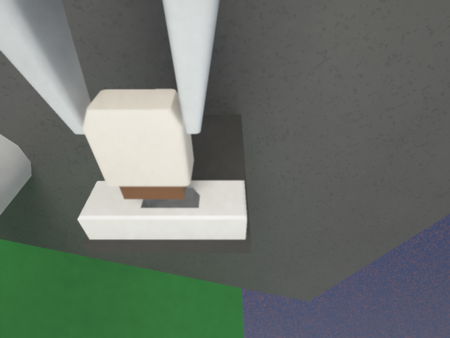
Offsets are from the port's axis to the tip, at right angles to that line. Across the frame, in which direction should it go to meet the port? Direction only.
right
